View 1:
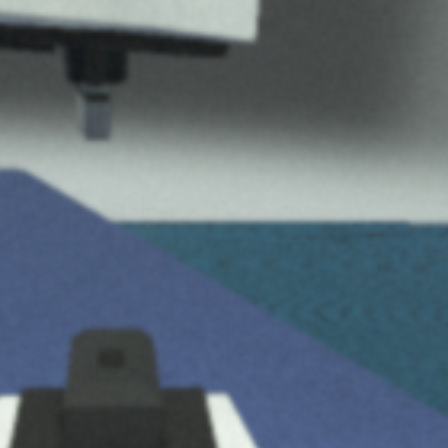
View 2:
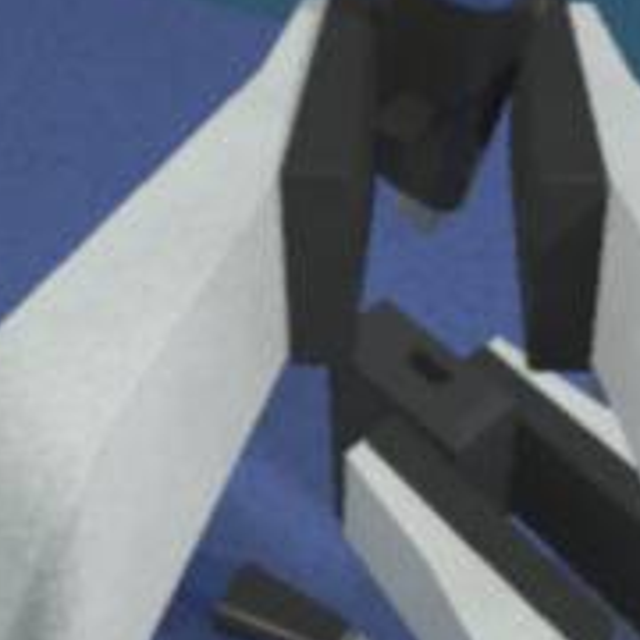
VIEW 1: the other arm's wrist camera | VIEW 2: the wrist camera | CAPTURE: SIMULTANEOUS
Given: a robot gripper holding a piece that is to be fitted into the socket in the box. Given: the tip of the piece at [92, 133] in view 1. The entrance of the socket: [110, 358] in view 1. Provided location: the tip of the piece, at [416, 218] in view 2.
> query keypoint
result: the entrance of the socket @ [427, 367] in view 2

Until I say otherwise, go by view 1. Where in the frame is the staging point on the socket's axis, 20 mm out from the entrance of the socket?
[108, 195]

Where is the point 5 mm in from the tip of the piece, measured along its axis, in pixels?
[91, 88]

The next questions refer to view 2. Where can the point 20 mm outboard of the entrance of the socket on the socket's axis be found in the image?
[428, 255]

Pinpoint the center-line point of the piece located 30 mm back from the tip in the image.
[452, 25]

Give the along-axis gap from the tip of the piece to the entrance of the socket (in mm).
27 mm

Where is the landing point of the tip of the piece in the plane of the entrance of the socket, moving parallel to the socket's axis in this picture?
[416, 373]

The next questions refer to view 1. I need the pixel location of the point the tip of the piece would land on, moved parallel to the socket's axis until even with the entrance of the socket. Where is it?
[95, 357]
